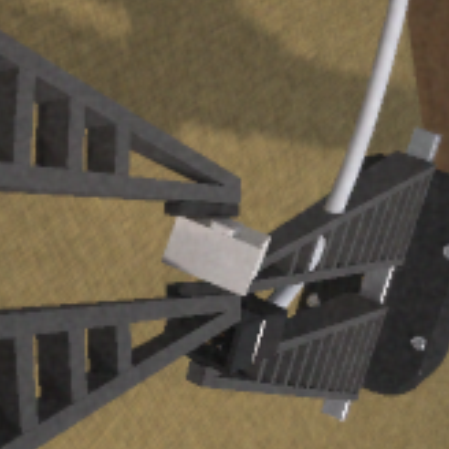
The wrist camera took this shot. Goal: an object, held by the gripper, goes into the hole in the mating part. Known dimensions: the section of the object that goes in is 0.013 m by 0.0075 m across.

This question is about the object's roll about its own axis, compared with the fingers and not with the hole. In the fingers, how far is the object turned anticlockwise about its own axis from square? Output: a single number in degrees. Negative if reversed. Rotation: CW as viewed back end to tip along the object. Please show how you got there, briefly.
Across its tip, its midline runs from (199, 228) to (264, 255)
Square in the fingers, that would run from (197, 242) to (266, 241)
So it's rolled about 22° clockwise
Final answer: -22
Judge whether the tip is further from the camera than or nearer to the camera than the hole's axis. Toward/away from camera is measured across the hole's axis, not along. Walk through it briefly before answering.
Tip at (231, 242), hole at (200, 334)
Gap along the axis ≈ 3.7 mm
Pushed straight in, it lands at (240, 241)
Its miss has a component of 58.0 px nearer to the camera
Scale that way ≈ 4.56 px/mm
Offset = 58.0 / 4.56 = 12.7 mm
Final answer: nearer
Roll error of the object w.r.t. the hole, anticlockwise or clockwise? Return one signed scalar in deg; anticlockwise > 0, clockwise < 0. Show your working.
Across its tip, its midline runs from (199, 228) to (264, 255)
Matched to the hole, that would run from (199, 230) to (265, 253)
So it's rolled about 3° clockwise
Final answer: -3
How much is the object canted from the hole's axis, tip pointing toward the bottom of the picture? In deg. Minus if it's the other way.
-7
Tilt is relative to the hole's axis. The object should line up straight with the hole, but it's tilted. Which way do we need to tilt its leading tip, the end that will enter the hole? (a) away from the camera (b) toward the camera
b
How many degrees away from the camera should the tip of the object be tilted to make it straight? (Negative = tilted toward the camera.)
-16°
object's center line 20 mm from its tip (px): (211, 255)
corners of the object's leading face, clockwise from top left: (206, 209), (271, 236), (257, 274), (192, 247)
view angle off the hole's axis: 31°
